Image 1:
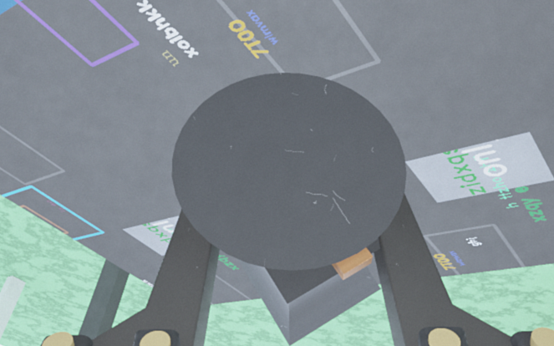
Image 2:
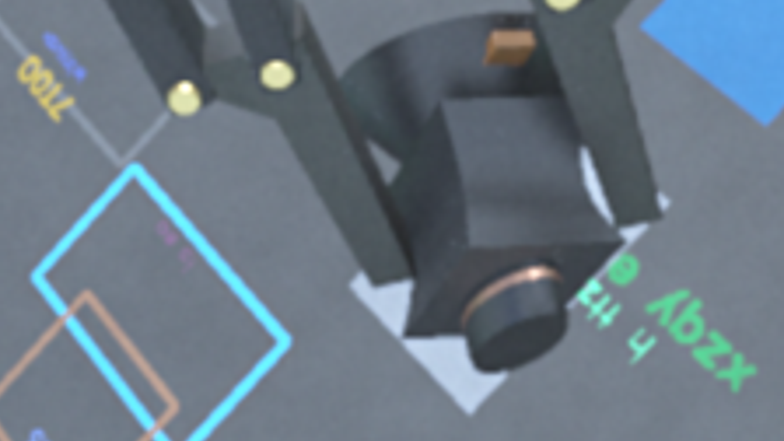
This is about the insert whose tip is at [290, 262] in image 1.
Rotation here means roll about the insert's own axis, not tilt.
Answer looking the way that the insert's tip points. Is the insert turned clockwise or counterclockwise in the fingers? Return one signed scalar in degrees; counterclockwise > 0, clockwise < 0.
31
